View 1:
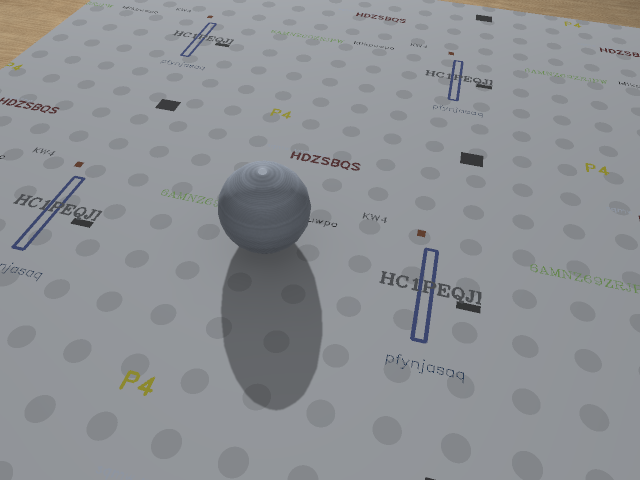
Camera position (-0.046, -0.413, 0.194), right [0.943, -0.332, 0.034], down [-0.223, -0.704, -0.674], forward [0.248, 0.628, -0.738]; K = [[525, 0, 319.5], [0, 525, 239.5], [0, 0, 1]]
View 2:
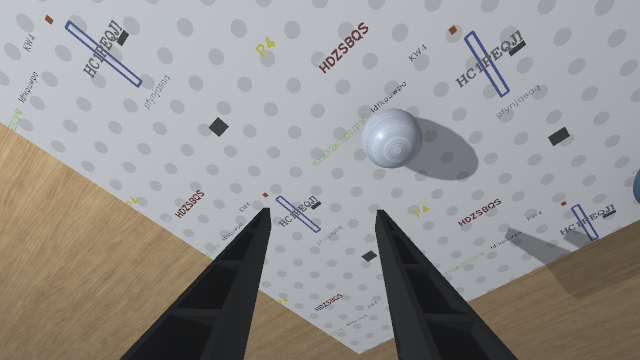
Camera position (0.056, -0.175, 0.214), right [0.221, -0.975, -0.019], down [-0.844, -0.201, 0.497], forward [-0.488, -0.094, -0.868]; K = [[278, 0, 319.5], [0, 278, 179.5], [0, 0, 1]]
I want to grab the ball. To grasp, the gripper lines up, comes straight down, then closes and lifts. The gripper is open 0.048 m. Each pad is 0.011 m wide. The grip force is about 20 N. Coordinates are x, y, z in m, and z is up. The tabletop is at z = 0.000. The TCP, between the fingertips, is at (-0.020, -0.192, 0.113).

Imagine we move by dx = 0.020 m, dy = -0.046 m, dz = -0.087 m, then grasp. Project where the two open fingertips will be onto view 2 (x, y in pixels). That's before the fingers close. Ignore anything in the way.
(359, 133) and (427, 133)

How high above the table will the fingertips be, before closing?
0.026 m

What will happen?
It's held firmly, and lifts cleanly.

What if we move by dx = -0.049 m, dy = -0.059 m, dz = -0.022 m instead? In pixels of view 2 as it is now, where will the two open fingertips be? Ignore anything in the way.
(357, 273) and (433, 275)

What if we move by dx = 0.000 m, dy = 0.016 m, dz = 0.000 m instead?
(236, 210) and (342, 212)
